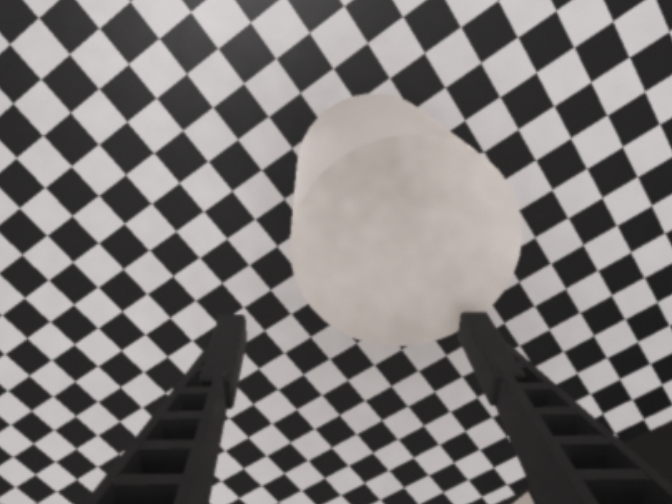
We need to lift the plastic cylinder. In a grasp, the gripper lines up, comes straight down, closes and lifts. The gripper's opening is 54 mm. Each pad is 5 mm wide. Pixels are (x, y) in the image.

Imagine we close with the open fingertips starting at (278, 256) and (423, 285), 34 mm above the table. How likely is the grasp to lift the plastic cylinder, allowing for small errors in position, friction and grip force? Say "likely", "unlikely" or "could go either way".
unlikely
